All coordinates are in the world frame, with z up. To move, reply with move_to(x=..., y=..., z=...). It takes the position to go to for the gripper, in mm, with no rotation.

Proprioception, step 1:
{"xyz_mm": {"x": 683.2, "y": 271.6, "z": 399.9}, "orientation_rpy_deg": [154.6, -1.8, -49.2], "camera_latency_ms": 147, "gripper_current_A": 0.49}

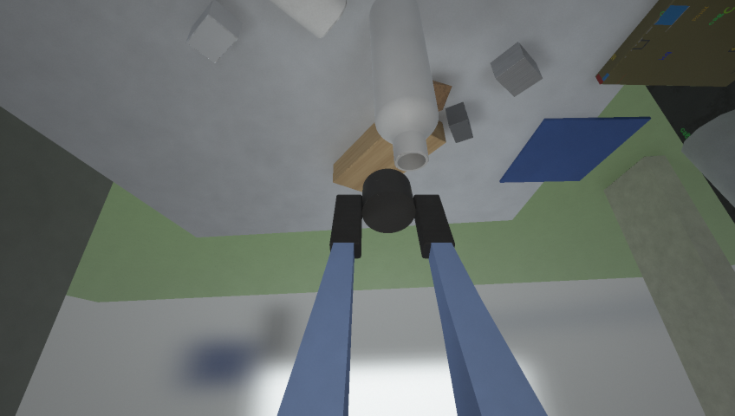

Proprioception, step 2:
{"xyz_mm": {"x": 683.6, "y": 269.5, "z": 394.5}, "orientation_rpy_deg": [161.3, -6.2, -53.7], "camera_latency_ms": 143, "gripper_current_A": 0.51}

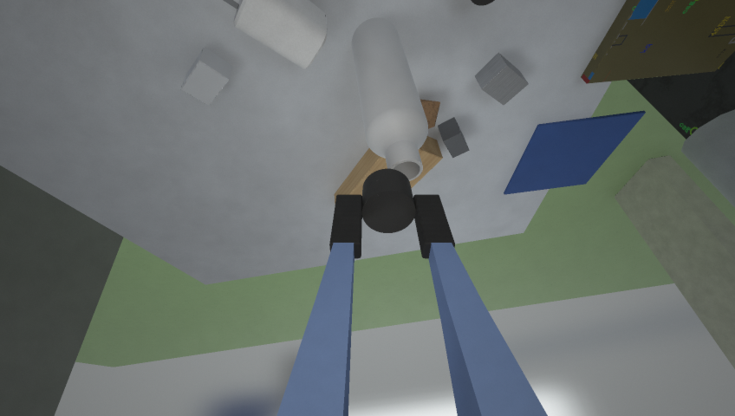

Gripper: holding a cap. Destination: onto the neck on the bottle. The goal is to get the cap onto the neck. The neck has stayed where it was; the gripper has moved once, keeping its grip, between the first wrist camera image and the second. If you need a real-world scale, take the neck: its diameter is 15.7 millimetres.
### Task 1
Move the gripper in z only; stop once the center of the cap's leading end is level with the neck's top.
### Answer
move_to(x=683.6, y=269.5, z=385.2)

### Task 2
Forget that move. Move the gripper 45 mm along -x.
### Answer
move_to(x=638.6, y=269.5, z=394.5)

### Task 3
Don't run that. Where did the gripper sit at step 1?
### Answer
{"x": 683.2, "y": 271.6, "z": 399.9}
